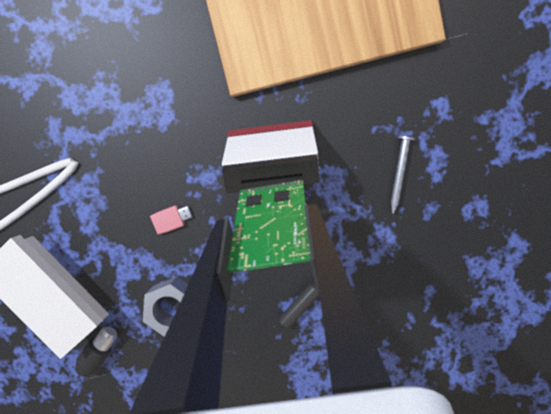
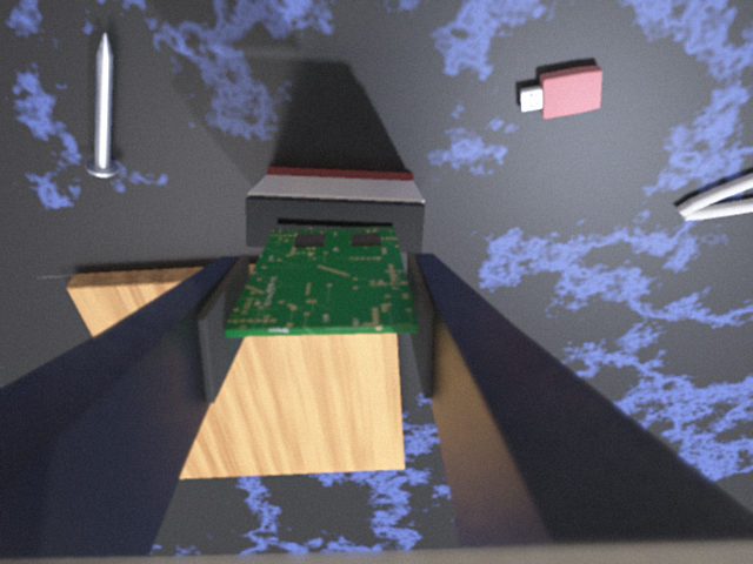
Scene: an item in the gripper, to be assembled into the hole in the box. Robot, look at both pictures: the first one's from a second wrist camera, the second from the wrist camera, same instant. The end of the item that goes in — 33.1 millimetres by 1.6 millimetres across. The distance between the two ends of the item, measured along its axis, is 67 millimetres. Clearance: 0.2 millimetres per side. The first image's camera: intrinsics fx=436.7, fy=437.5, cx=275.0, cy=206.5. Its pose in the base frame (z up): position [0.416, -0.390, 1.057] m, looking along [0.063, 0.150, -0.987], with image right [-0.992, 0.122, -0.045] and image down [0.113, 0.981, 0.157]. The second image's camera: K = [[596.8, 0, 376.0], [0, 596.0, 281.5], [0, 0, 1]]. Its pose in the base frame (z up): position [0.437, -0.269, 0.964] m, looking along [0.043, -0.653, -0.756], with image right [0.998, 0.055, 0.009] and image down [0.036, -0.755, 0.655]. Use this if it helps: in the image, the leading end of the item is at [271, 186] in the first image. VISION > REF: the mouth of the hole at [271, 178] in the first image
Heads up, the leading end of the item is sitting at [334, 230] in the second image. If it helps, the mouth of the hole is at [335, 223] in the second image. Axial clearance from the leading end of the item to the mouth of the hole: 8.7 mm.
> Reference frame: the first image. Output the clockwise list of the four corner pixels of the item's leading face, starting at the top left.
[240, 190], [302, 179], [303, 182], [241, 192]
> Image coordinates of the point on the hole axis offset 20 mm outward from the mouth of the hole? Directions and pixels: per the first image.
[271, 197]
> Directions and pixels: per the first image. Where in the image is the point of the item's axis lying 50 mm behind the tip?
[269, 240]
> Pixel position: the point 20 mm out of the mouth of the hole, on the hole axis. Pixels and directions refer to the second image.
[332, 240]
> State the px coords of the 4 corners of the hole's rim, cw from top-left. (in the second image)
[277, 217], [392, 222], [392, 229], [277, 224]
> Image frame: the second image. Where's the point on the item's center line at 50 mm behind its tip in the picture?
[326, 295]
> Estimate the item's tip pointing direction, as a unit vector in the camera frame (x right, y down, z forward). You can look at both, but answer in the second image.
[-0.04, -0.34, 0.94]
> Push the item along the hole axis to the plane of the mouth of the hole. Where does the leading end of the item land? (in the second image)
[335, 223]
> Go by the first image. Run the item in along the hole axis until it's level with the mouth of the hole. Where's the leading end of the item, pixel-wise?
[271, 178]
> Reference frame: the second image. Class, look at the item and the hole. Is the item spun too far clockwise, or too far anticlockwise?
anticlockwise
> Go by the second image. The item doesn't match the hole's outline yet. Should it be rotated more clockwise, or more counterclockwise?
It should be rotated more clockwise.
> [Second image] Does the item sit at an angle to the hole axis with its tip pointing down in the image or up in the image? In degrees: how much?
up, 2°
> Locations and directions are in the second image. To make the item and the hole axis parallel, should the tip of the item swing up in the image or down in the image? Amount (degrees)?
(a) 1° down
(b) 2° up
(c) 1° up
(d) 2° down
d
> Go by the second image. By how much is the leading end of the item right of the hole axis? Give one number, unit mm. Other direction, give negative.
0.0
